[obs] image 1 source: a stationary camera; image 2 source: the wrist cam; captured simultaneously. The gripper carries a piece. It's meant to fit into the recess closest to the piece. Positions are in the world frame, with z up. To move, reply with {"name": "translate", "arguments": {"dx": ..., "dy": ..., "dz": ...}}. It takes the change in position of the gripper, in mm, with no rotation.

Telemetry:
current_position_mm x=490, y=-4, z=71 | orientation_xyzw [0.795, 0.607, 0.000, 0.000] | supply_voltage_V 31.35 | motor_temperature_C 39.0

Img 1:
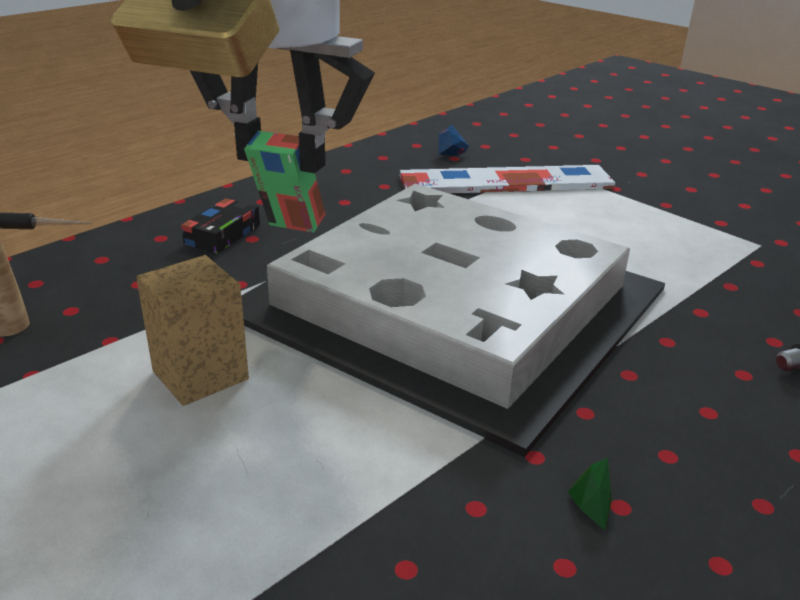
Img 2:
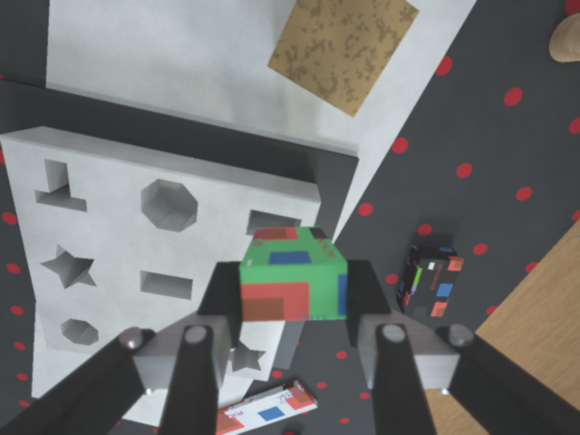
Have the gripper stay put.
{"name": "translate", "arguments": {"dx": 0, "dy": 0, "dz": 0}}
